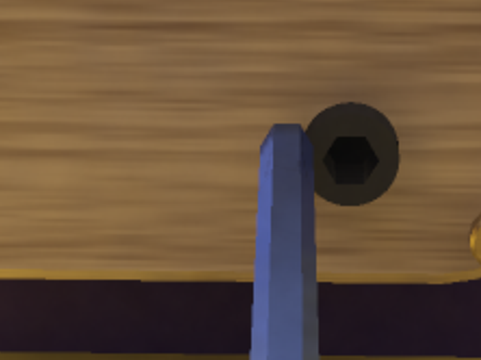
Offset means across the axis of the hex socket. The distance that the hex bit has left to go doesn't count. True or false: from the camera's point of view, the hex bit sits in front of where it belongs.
True

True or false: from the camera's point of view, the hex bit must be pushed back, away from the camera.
True

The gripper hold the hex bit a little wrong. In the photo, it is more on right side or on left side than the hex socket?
Left side

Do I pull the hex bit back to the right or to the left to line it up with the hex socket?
right

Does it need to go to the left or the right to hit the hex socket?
right
